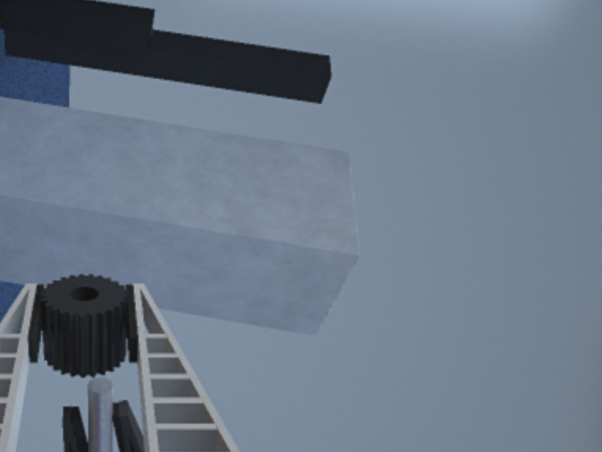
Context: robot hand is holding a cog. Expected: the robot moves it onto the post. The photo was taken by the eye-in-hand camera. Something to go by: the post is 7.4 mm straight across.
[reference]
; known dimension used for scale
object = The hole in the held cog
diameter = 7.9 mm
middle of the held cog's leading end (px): [85, 353]
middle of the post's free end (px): [100, 385]
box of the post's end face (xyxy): [87, 377, 113, 392]
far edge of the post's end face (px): [100, 377]
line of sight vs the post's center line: 53°
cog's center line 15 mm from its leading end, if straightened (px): [84, 307]
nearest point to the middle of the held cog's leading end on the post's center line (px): [100, 353]
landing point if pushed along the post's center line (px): [85, 385]

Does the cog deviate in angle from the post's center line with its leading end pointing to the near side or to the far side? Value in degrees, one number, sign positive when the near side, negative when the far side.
0

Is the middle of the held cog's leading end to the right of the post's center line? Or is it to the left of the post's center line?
left
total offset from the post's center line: 4.4 mm
